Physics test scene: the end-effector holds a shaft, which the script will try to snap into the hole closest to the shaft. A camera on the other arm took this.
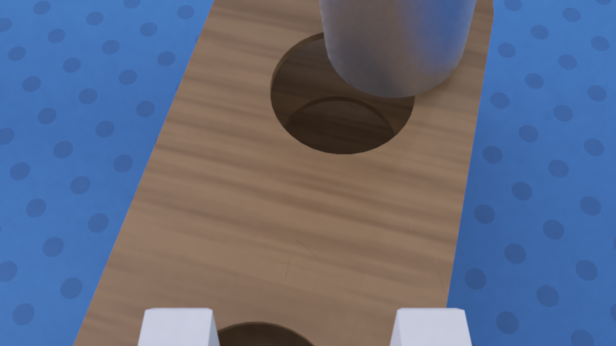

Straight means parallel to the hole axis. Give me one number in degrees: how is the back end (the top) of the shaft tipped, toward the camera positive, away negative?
+4°

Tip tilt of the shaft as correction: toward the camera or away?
As correction, the tip should be tilted 4° toward the camera.

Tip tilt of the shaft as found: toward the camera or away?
As found, the tip is tilted 4° away from the camera.

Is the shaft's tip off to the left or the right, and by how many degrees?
The right, 5°

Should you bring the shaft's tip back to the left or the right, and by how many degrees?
The left, 5°

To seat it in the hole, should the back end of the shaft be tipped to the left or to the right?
right

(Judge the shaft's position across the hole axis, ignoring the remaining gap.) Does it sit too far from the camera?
Yes.

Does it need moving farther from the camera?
No.

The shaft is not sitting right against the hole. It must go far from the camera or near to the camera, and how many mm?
Near to the camera, by 13.6 mm.

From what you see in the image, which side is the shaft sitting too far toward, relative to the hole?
The right
